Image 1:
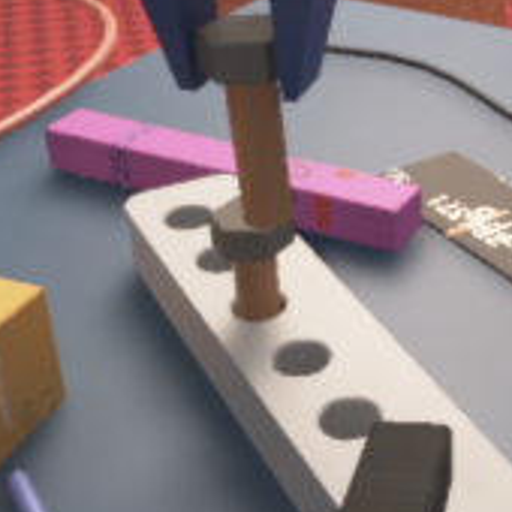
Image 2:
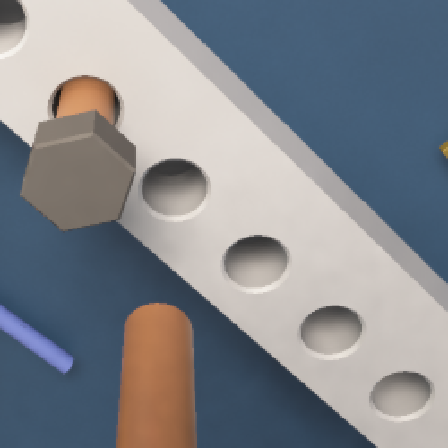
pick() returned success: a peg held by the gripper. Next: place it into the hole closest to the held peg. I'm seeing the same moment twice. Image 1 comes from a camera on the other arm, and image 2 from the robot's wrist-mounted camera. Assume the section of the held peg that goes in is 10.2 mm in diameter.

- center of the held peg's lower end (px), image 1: [268, 216]
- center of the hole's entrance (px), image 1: [301, 357]
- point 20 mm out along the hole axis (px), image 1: [295, 280]
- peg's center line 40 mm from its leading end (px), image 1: [244, 28]
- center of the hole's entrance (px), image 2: [174, 190]
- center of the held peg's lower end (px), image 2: [158, 330]
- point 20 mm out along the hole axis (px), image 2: [180, 257]
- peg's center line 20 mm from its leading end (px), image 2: [156, 444]
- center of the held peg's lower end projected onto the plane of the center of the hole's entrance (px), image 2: [152, 196]
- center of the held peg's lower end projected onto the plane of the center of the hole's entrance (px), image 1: [280, 358]

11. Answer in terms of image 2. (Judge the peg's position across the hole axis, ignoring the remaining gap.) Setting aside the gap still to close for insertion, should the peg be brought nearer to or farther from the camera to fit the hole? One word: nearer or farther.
nearer

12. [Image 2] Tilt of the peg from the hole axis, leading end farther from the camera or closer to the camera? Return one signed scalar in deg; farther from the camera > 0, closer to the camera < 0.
0

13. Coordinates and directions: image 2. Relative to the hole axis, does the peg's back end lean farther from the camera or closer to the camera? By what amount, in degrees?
0°

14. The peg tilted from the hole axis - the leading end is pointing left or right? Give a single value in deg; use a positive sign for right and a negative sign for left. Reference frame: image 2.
2
